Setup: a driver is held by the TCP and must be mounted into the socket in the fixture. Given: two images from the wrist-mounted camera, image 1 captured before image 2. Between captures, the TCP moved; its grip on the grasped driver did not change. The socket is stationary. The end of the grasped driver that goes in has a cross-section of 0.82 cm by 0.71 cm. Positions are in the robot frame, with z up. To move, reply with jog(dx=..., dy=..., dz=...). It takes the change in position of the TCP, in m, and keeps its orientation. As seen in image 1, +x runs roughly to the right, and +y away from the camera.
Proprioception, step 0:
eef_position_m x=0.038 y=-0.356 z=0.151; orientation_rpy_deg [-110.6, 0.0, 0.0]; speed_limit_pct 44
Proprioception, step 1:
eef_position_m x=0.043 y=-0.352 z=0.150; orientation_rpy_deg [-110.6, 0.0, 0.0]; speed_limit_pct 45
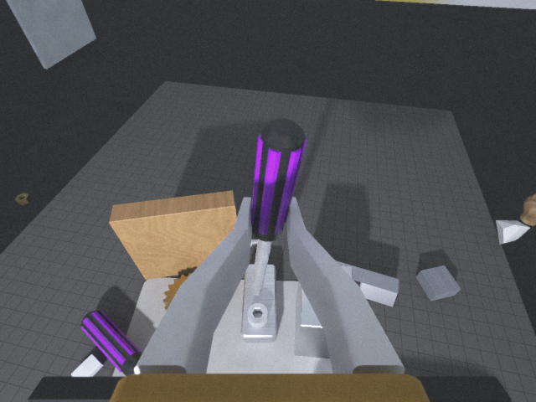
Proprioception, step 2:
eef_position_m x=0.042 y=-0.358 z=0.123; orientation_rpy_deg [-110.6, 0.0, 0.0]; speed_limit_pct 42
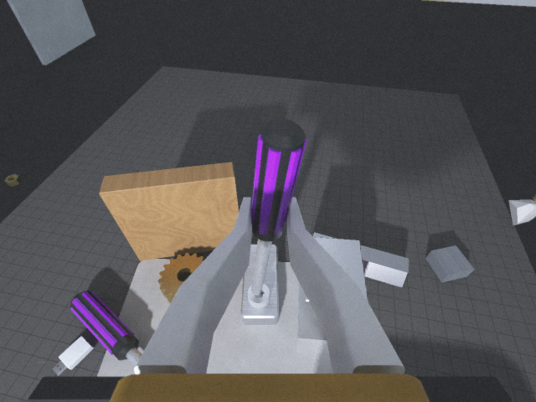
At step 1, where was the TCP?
x=0.043 y=-0.352 z=0.150
